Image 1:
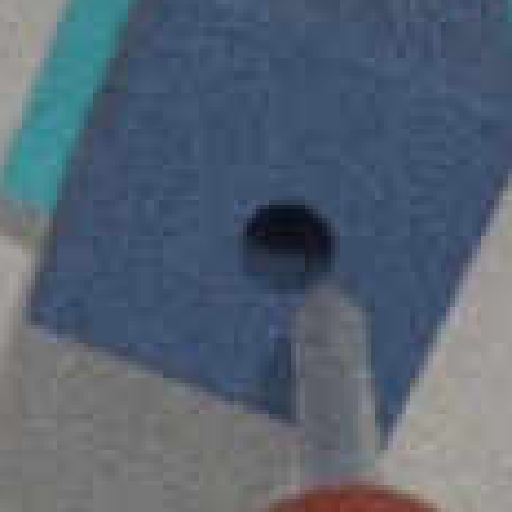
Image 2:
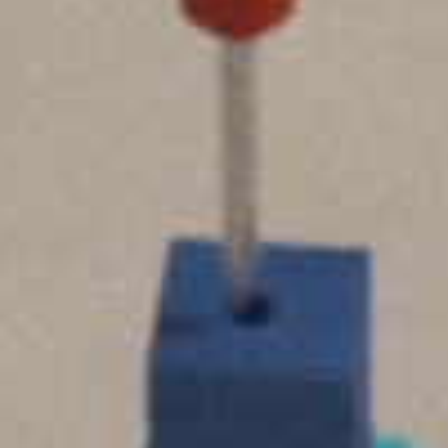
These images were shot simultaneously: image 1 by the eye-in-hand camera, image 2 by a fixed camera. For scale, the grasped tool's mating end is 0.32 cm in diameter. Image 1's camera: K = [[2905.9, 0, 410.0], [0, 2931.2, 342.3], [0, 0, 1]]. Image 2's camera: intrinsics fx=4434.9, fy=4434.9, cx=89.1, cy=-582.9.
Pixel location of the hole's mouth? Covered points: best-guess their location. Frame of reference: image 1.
(287, 248)
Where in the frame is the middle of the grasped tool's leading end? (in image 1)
(325, 289)
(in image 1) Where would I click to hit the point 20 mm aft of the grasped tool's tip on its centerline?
(339, 464)
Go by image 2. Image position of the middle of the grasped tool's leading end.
(241, 306)
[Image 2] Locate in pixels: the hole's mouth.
(249, 309)
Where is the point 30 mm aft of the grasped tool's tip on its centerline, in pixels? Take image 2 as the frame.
(237, 29)
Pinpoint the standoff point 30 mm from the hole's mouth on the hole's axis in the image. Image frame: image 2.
(241, 29)
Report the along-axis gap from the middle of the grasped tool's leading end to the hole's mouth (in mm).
2.1 mm
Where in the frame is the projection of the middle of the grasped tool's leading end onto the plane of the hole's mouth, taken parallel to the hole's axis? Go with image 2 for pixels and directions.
(241, 325)
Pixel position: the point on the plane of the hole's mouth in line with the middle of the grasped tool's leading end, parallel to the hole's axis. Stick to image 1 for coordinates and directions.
(325, 274)
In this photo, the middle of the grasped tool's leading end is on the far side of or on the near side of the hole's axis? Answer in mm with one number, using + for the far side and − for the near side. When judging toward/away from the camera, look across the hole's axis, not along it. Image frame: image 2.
-2.0
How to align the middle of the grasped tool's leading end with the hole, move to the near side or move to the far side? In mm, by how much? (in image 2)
far side, 2.0 mm
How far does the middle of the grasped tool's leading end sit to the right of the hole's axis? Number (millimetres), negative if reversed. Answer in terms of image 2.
-0.7
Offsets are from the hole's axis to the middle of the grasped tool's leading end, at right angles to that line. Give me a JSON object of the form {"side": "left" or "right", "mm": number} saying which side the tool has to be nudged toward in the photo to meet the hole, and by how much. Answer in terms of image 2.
{"side": "right", "mm": 0.7}
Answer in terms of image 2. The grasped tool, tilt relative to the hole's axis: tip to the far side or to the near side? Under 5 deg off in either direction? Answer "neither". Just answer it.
neither
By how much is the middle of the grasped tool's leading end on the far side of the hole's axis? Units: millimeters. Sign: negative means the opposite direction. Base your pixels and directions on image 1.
1.2
